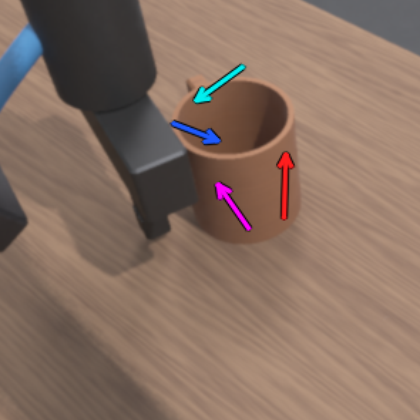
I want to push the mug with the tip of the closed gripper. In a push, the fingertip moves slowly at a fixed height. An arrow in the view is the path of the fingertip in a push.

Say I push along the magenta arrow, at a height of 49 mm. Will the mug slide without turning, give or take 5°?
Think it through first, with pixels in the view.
The push goes from (248, 228) to (218, 185).
In the view, it goes mostly up.
The center of mass is at (238, 163). Projected to the push's height, it's at (235, 147).
The push's line passes left of the center of mass.
Pushing up, left of the center of mass, turns it clockwise.
Answer: No.
